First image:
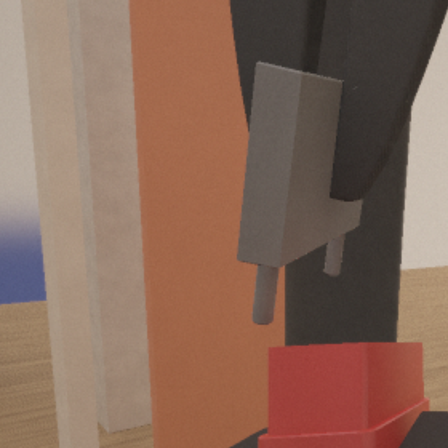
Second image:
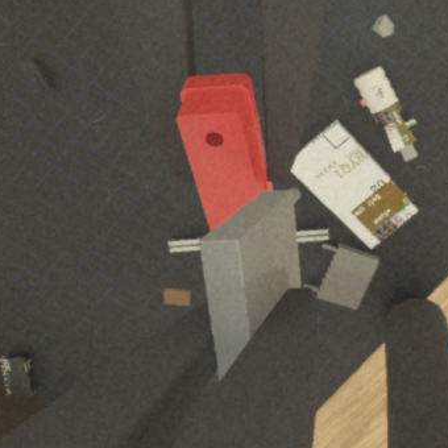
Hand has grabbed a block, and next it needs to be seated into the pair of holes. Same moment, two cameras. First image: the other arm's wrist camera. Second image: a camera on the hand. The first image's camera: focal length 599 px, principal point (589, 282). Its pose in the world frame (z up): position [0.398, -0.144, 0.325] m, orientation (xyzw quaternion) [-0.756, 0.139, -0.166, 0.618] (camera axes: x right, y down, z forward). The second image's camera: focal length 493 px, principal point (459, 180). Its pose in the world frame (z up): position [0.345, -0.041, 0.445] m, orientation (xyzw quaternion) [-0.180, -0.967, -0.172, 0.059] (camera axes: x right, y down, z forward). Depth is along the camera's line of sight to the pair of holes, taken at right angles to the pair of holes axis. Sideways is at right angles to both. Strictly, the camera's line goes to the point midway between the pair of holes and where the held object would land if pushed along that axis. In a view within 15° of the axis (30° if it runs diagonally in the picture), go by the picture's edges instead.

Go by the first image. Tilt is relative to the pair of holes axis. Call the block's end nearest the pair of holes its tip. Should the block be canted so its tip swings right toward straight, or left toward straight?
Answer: Right

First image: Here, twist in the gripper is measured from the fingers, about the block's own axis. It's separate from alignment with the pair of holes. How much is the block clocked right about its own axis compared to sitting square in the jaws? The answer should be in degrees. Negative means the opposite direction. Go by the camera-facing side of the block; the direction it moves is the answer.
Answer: 0

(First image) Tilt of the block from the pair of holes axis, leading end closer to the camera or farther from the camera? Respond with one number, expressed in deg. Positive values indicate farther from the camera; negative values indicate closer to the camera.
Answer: +24

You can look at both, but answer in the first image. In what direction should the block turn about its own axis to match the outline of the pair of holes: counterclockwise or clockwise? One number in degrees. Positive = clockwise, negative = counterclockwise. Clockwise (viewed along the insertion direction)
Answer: 0

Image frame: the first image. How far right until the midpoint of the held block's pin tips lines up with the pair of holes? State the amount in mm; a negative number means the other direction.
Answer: +14

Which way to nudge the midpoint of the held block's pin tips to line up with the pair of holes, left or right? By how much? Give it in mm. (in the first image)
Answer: 14 mm right

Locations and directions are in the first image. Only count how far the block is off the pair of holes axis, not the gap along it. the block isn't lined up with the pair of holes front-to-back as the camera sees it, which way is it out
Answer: back, away from the camera

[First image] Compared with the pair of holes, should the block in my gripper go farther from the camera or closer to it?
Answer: It should go closer to the camera.

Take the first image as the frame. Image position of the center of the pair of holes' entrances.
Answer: (362, 344)

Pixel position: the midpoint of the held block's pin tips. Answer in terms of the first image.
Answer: (301, 295)

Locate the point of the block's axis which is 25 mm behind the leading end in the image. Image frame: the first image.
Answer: (313, 200)

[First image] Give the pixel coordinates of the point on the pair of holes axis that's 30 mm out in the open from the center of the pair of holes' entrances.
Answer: (360, 216)

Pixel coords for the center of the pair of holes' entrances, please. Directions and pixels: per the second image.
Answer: (230, 198)

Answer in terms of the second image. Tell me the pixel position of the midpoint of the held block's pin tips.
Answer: (300, 257)

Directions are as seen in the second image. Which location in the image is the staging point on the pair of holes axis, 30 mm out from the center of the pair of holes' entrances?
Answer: (219, 261)

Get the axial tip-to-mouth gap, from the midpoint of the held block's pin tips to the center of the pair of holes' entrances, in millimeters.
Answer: 14

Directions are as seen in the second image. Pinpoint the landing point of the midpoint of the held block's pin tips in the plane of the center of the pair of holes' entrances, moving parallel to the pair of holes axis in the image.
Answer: (299, 231)

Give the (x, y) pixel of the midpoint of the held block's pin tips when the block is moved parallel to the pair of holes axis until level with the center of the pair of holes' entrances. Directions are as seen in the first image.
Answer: (302, 348)

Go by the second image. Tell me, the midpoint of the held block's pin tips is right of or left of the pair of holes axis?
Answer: Right

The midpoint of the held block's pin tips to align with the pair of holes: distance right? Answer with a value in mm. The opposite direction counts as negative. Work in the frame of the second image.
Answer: -23
